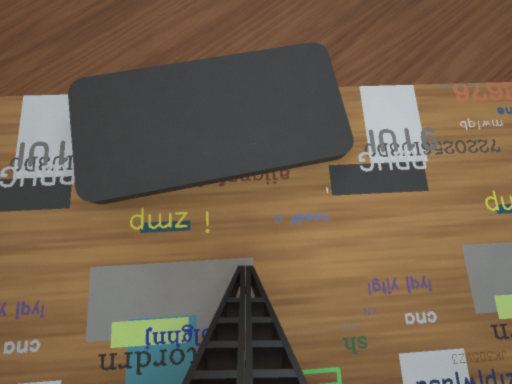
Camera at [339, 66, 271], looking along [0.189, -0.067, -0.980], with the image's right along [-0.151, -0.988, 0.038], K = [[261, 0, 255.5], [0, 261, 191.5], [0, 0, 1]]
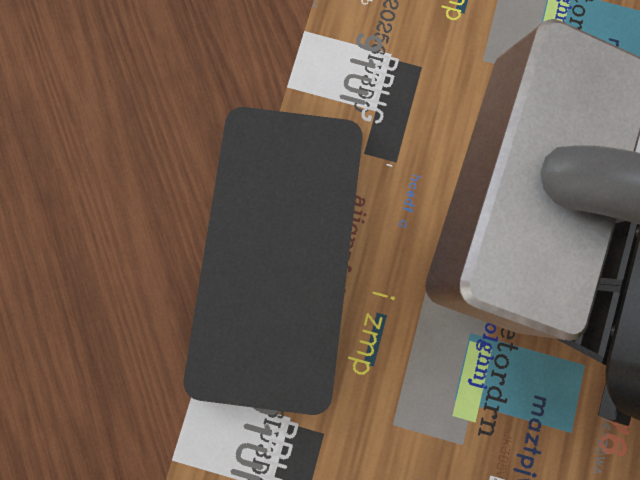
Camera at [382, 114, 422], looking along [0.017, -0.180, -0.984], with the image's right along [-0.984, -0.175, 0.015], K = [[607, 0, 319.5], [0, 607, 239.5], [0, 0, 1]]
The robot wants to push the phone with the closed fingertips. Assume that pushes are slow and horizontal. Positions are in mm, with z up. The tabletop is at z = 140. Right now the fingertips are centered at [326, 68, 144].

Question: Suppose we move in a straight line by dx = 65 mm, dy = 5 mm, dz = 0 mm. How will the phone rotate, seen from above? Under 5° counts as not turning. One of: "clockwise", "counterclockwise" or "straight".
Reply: straight

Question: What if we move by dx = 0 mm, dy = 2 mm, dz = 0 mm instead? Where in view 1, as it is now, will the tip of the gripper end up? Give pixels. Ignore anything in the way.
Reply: [240, 272]

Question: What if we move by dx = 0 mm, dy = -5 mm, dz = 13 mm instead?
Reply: [257, 272]

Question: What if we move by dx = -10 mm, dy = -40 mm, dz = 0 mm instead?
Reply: [333, 280]

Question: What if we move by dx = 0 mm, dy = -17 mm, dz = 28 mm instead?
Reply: [291, 272]
